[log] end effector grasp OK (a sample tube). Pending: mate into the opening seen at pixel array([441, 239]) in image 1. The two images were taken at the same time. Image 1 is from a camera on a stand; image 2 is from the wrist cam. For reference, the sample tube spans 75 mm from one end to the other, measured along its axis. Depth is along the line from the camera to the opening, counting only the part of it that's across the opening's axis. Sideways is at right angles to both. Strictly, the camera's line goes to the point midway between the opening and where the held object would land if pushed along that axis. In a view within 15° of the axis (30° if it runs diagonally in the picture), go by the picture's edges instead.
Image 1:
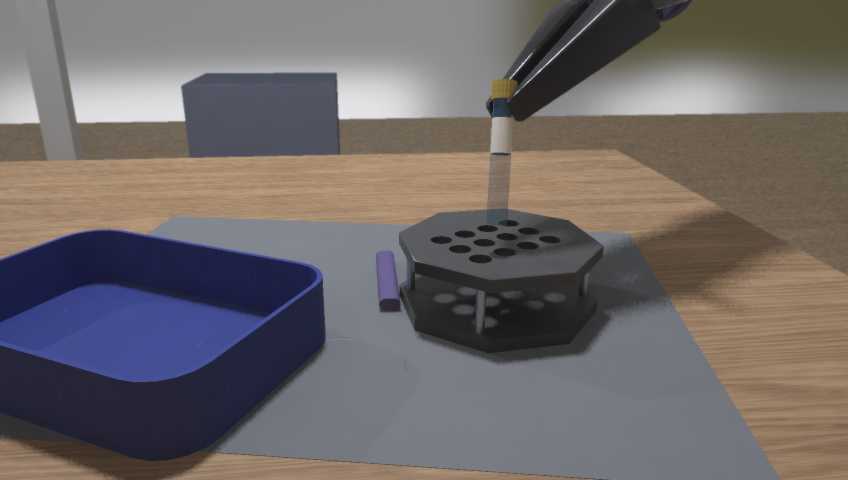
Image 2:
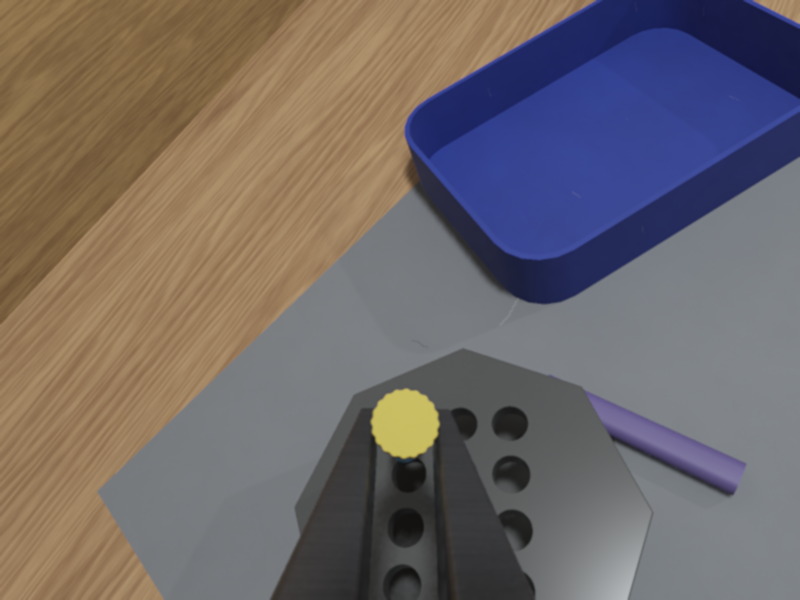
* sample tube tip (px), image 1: (496, 224)
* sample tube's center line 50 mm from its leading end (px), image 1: (502, 129)
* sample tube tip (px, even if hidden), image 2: (404, 445)
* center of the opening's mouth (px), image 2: (509, 423)
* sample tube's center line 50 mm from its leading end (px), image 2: (405, 432)
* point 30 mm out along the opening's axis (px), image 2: (499, 388)
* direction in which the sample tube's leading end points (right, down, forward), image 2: [0.01, 0.30, 0.95]
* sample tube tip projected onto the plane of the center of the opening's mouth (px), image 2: (416, 460)
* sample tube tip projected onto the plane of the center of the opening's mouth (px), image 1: (495, 252)

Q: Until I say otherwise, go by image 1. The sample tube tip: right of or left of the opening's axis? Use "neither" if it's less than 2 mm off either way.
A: right

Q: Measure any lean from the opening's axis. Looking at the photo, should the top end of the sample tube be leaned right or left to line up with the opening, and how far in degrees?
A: Left, 2°

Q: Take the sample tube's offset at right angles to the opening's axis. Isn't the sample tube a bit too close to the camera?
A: Yes

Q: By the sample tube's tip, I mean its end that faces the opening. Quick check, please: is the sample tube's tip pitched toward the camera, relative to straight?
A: Yes

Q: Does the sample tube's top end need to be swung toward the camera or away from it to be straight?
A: The top end needs to be swung toward the camera.
